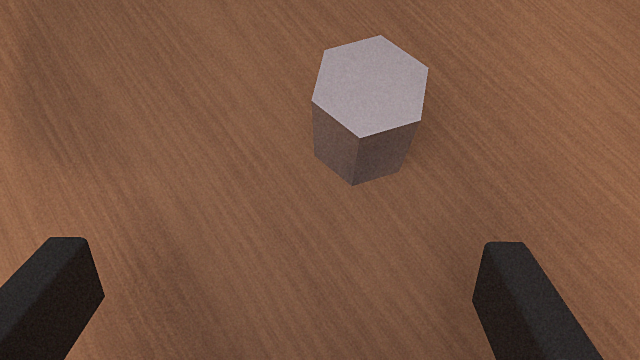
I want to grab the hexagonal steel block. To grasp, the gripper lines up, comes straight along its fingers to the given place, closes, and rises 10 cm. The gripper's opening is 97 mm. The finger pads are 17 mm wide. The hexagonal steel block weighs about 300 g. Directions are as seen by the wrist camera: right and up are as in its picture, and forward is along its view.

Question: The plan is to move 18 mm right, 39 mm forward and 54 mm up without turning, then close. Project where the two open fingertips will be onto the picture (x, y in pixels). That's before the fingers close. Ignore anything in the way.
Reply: [208, 89] and [487, 90]

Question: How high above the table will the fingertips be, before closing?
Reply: 26 mm

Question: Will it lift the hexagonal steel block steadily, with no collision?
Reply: Yes.
